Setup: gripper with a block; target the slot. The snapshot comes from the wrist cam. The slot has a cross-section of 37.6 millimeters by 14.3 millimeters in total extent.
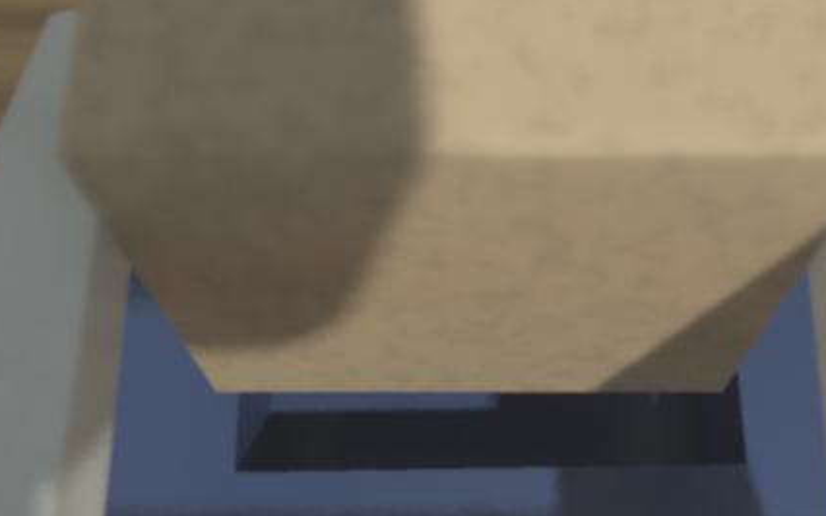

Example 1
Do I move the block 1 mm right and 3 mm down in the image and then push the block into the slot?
Yes. It's already straight, so go ahead.
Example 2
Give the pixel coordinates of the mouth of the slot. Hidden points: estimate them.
(488, 371)
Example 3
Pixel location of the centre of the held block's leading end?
(469, 313)
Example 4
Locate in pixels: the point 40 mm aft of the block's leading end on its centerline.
(469, 40)
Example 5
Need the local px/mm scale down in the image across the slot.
13.2
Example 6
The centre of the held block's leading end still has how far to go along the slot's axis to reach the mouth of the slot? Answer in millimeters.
Can't tell exactly when looking along the axis: probably 1 to 12 mm. A look from the side would settle it.
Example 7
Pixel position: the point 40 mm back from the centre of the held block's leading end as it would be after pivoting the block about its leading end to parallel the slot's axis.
(464, 67)
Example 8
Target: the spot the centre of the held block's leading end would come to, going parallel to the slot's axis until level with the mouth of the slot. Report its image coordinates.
(469, 335)
